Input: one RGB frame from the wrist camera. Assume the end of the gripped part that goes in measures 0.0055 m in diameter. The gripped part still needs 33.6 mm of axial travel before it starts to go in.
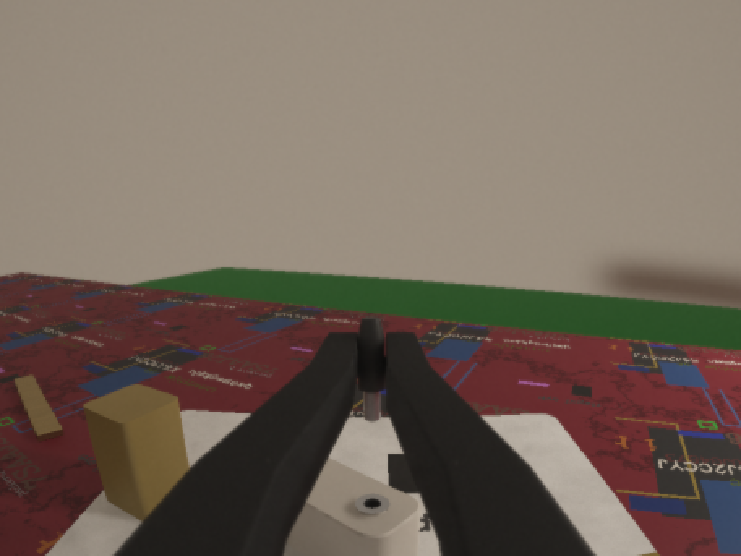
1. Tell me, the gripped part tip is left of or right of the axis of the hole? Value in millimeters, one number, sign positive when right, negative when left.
0
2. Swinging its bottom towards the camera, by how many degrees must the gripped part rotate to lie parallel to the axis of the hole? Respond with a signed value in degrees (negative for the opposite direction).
-4.8
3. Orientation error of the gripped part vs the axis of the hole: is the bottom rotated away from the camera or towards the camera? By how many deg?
Towards, 4.8 deg
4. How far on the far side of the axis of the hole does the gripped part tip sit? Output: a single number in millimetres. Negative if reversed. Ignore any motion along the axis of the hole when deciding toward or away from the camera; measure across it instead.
0
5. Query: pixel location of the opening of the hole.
(372, 503)
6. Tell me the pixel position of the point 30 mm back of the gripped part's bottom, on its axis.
(370, 329)
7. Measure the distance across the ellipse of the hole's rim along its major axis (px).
18 px
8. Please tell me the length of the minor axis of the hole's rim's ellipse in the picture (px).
10 px
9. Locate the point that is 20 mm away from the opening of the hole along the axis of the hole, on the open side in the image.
(372, 456)
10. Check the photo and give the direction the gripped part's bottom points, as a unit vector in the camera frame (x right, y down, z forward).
[0.01, 0.99, 0.11]
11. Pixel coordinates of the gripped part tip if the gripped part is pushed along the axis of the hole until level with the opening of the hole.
(372, 503)
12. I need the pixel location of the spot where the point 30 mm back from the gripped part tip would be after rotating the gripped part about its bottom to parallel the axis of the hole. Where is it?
(371, 331)
